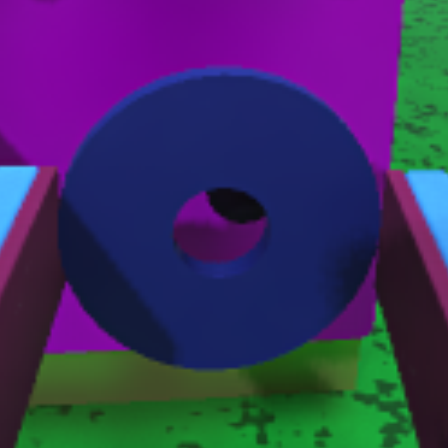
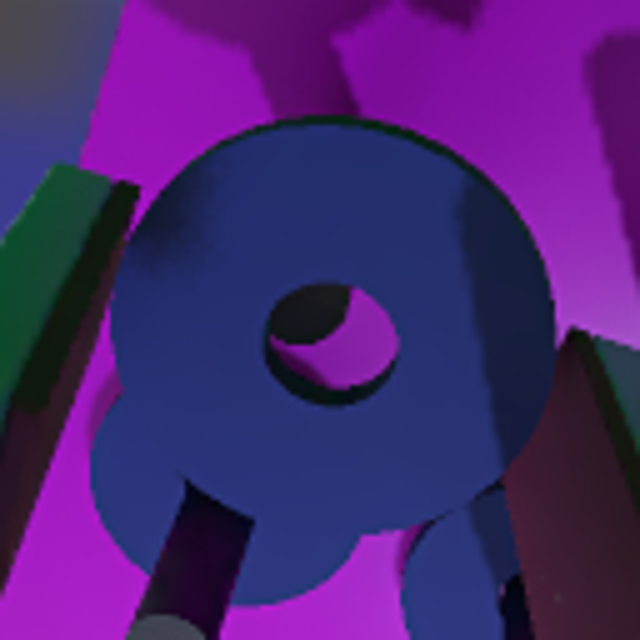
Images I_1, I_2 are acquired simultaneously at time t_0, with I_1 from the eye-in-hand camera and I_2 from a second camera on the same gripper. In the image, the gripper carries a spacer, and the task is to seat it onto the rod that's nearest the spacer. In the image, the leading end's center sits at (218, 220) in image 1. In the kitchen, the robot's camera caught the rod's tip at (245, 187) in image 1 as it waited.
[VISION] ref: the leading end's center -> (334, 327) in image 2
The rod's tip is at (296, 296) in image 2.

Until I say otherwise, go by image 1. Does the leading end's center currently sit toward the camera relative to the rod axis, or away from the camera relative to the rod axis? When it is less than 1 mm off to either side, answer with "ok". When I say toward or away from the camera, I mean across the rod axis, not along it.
ok

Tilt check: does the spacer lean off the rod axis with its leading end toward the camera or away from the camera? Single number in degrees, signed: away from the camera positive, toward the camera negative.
0.0
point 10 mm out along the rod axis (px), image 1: (255, 218)
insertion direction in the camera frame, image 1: [-0.10, -0.47, 0.88]
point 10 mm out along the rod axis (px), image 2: (280, 338)
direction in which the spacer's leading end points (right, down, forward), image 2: [0.13, -0.45, 0.88]
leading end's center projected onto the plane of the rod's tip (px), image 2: (342, 299)
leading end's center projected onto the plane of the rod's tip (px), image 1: (212, 198)
